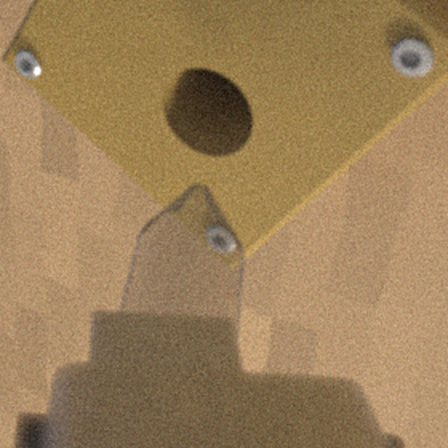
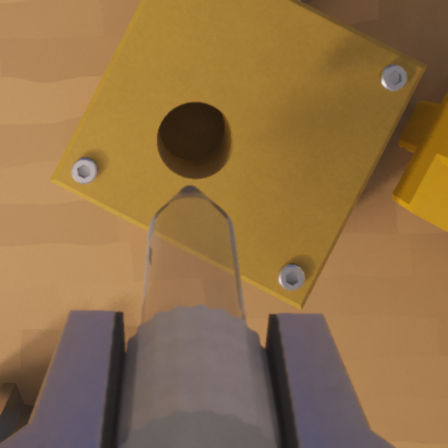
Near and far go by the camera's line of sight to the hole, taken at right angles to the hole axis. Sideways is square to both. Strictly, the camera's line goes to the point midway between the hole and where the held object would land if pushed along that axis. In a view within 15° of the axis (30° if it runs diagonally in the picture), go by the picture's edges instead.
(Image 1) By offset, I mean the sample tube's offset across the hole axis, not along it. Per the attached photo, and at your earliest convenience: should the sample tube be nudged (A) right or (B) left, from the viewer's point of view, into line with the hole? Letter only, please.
B
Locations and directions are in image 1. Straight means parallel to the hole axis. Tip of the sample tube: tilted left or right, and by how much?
Left by 17°
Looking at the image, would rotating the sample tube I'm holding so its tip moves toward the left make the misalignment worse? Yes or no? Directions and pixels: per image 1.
Yes
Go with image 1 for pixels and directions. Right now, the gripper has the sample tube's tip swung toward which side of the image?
Left
